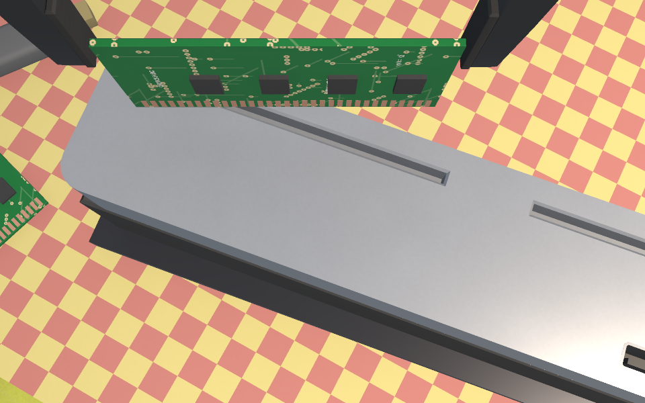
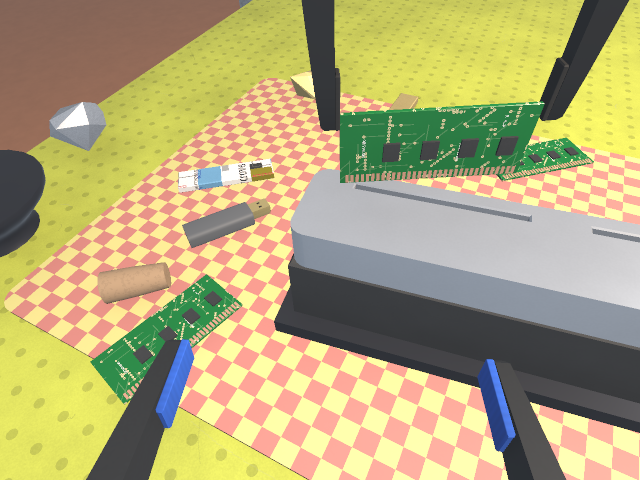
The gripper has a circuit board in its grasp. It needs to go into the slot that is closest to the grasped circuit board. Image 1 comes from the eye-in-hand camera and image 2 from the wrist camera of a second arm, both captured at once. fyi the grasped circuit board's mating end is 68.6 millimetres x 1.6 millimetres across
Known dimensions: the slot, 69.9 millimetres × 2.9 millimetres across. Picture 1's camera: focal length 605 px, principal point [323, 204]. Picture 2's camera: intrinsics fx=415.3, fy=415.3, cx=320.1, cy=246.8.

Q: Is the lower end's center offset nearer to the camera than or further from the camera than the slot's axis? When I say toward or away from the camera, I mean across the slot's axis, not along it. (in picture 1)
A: further
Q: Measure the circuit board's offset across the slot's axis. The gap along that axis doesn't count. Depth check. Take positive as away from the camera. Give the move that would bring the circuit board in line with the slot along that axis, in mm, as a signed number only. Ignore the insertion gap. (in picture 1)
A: -2.8
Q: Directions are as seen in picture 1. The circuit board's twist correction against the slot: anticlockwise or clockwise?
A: The twist correction is clockwise.
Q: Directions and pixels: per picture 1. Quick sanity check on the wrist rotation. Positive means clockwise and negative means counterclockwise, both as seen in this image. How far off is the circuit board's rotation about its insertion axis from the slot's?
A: -20°
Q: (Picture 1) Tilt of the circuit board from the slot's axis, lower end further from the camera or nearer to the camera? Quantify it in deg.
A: further, 1 deg
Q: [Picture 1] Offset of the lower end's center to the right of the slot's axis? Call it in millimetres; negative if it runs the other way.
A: -5.5
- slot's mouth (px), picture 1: [310, 130]
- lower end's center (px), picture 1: [286, 103]
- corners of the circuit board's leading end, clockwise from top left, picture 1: [142, 100], [428, 100], [429, 106], [142, 107]
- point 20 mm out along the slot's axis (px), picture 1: [310, 97]
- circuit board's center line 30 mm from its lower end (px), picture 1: [278, 42]
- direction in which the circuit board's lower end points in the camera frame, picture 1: [-0.01, 0.21, 0.98]
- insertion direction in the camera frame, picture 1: [-0.02, 0.23, 0.97]
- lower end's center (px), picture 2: [427, 177]
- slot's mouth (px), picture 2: [438, 201]
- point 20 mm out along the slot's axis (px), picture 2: [448, 160]
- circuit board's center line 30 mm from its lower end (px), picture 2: [441, 108]
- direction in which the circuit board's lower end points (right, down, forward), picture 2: [0.04, 0.64, 0.76]
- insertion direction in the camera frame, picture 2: [0.03, 0.66, 0.75]
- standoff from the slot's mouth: 10.5 mm
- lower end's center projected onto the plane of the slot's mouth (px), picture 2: [423, 197]
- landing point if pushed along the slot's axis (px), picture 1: [287, 120]
